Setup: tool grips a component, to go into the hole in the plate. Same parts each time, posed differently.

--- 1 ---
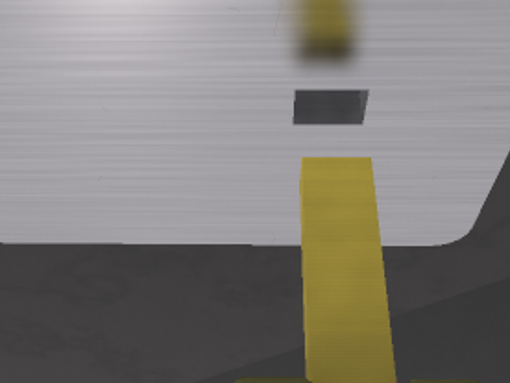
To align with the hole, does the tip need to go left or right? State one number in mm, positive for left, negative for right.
0
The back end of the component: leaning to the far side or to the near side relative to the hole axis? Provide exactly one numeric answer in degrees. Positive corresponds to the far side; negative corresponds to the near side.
0
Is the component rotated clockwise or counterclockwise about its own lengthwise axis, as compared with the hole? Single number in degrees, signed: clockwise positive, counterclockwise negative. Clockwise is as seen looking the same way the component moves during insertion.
0

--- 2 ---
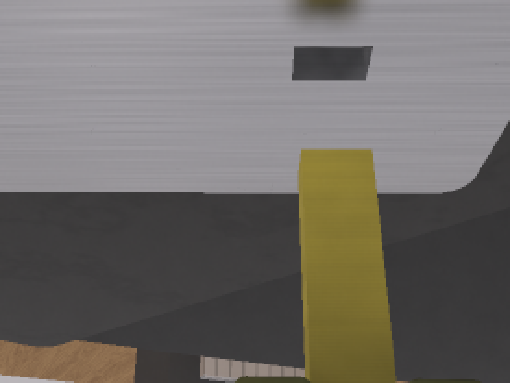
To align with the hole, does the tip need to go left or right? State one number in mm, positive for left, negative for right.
0
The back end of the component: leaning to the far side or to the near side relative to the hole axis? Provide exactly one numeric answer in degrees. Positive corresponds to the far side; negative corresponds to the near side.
-4
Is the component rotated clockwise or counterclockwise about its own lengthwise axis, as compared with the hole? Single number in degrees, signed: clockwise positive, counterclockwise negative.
1

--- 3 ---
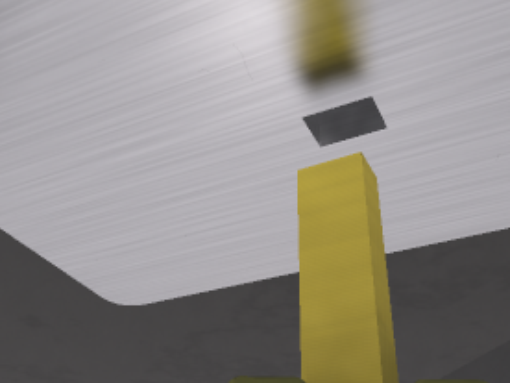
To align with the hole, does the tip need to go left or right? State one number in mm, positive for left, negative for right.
-2
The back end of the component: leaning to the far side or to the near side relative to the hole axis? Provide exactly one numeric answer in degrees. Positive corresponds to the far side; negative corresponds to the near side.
-1
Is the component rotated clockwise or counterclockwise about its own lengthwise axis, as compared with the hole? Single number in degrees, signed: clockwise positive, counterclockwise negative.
-1

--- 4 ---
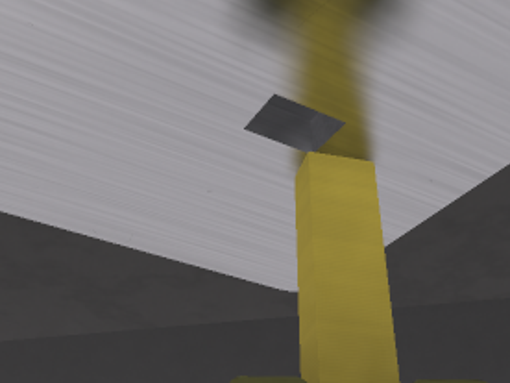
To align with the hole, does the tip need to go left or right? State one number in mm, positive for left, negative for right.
4
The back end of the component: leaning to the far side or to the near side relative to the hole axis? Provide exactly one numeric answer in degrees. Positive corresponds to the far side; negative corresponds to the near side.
0
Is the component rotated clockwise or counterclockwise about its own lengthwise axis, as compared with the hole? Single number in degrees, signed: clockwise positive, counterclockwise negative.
-16

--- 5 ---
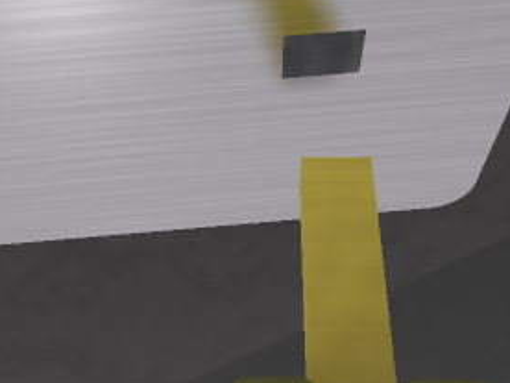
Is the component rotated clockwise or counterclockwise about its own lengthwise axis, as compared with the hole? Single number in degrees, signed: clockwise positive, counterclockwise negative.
0
